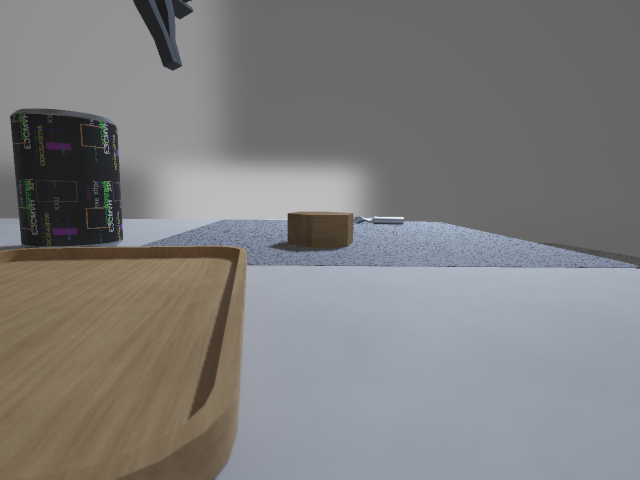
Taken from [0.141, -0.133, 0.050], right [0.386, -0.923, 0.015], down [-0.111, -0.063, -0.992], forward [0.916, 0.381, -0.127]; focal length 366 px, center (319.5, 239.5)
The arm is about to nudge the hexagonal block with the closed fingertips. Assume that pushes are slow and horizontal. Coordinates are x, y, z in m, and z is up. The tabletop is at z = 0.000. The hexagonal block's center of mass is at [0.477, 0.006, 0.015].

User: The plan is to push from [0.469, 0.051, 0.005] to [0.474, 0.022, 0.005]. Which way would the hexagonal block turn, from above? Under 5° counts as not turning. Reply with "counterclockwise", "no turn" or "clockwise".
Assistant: no turn
